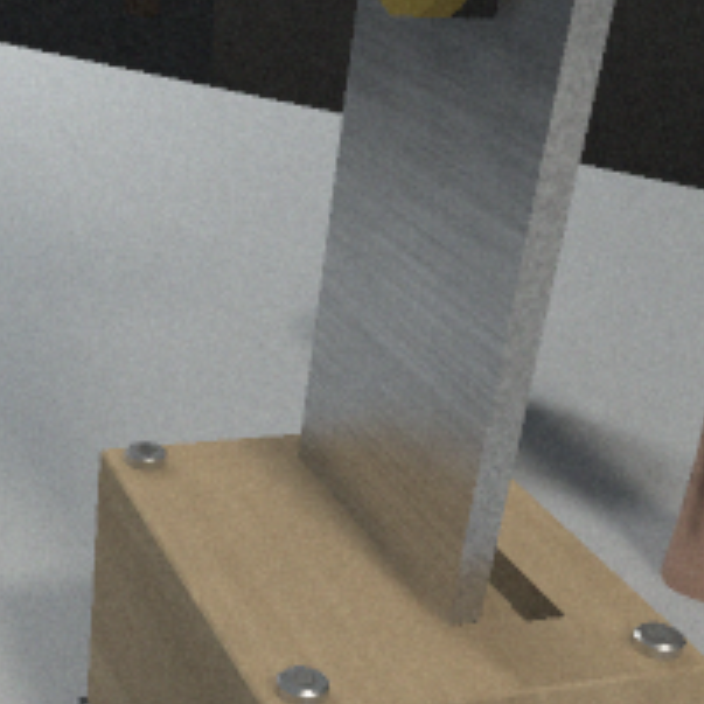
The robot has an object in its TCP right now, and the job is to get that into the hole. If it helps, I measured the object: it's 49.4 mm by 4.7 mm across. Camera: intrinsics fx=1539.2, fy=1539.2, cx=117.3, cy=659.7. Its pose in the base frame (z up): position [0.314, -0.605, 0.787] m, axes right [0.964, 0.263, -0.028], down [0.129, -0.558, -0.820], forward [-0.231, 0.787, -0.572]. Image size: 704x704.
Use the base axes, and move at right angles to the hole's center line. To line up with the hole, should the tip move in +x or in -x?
+x
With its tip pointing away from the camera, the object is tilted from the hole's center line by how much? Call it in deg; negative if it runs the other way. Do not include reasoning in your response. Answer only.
0
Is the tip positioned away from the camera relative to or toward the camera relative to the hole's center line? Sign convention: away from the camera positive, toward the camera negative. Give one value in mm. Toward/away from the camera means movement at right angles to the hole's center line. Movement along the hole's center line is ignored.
-6
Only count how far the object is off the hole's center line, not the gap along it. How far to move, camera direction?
6 mm away from the camera.
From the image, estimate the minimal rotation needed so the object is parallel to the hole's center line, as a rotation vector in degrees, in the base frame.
[0, 0, 0]
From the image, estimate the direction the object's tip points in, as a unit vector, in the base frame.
[-0.07, -0.05, -1.00]
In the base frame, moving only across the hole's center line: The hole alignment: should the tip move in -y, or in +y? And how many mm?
6 mm +y
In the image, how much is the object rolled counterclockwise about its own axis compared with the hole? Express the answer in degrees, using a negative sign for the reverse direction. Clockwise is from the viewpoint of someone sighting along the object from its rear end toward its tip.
+1
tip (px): (380, 533)
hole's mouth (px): (457, 526)
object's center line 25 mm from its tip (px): (408, 367)
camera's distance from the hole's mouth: 22.6 cm
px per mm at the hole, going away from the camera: 3.2
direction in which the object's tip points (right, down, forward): [-0.05, 0.83, 0.55]
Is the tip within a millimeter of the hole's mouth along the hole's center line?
yes
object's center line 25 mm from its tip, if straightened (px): (408, 367)
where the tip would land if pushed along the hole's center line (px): (380, 534)
